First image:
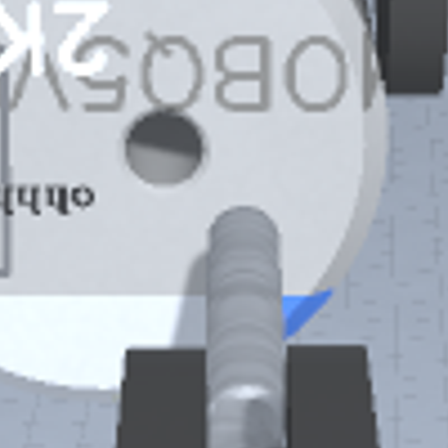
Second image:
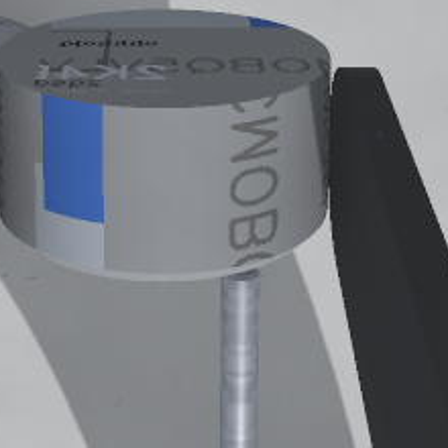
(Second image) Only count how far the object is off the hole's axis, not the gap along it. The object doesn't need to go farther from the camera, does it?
No, it doesn't.
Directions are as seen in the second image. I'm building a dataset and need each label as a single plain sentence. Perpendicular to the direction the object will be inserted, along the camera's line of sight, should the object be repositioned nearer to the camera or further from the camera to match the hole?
It should be repositioned nearer to the camera.
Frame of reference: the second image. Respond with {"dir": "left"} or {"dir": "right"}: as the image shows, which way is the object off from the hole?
{"dir": "right"}
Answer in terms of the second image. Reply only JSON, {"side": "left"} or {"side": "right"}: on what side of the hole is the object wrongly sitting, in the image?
{"side": "right"}
